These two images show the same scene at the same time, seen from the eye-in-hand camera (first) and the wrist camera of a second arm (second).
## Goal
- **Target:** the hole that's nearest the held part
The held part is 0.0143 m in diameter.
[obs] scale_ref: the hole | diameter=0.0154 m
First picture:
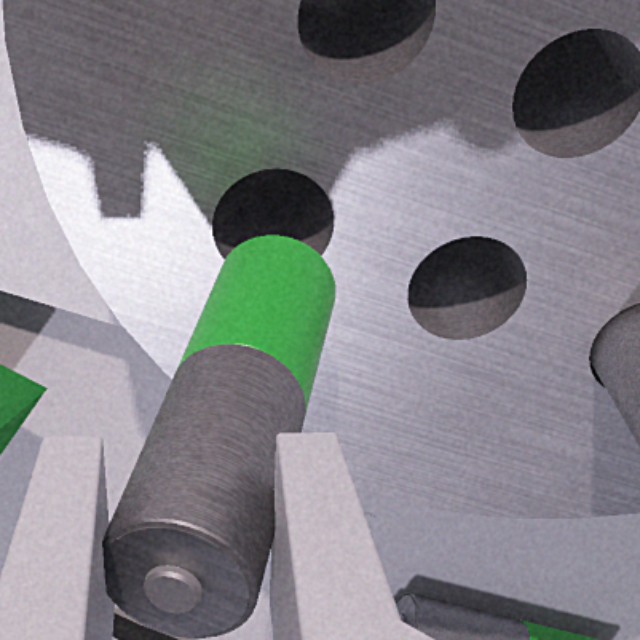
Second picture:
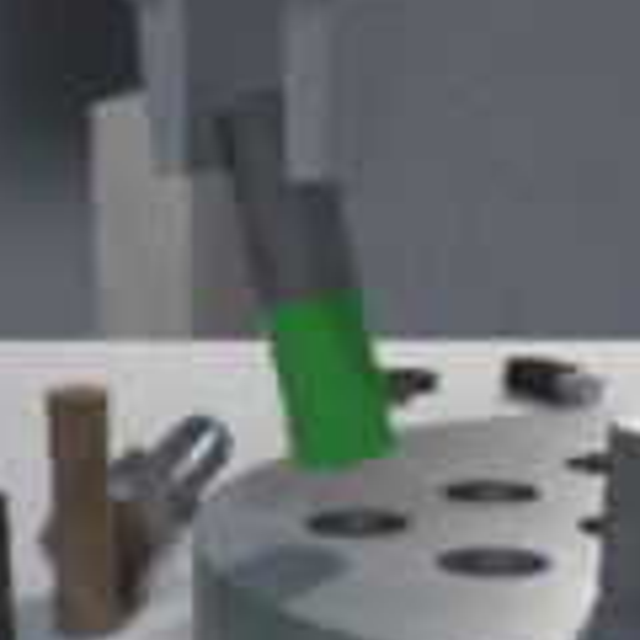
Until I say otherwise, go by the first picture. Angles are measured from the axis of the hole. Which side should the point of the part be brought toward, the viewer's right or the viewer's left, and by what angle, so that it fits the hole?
The viewer's left, 14°
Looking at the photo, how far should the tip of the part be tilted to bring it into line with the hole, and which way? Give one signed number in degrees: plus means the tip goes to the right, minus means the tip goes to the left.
-14°
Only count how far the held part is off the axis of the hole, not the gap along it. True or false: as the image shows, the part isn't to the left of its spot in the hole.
False
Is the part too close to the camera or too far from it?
Too far
